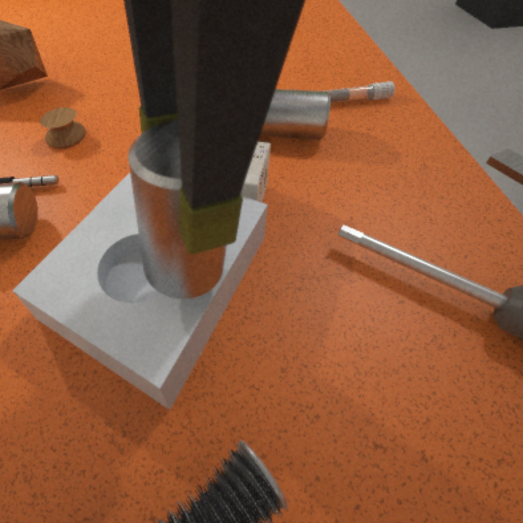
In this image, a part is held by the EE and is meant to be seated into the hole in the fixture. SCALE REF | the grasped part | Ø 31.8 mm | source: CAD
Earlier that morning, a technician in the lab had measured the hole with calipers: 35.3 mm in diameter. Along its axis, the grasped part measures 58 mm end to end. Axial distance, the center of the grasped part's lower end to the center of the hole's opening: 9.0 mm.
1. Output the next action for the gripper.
Swing the part's upper end 6° to the left, pivoting on its leading end. Shift the part 18 mm to the left and 12 mm away from the viewer. Then guide it straight in.
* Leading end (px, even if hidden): (183, 265)
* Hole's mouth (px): (137, 265)
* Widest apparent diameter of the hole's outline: 83 px
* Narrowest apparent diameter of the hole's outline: 66 px
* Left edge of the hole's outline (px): (97, 276)
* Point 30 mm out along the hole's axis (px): (122, 220)
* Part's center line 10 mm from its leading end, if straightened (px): (180, 250)
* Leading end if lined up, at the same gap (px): (133, 253)
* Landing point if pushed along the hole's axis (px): (185, 277)
